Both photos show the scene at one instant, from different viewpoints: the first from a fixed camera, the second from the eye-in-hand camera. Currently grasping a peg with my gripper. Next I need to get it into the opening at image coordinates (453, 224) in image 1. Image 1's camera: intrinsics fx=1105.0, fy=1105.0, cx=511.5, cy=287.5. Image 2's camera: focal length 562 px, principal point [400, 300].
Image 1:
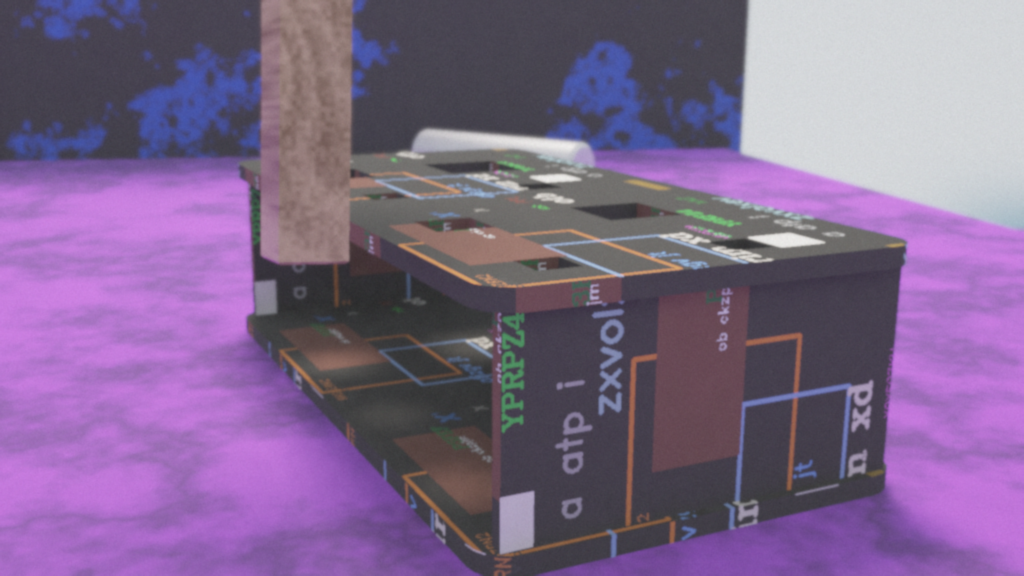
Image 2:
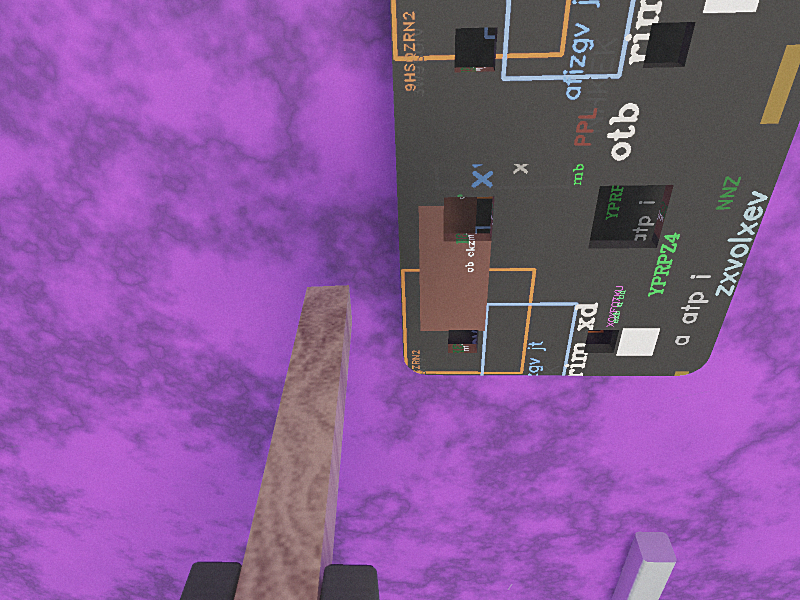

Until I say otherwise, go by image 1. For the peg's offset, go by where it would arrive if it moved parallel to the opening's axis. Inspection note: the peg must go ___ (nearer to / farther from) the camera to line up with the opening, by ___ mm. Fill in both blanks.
Farther from, 36 mm

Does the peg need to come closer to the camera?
No.

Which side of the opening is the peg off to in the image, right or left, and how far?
Left, 27 mm

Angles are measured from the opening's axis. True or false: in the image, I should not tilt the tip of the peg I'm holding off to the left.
True

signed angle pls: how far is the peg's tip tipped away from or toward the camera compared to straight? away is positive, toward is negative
-5.9°

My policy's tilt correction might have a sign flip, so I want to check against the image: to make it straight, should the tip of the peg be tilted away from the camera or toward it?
The tip should be tilted away from the camera.

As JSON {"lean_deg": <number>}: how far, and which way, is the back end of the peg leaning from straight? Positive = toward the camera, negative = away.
{"lean_deg": -5.9}
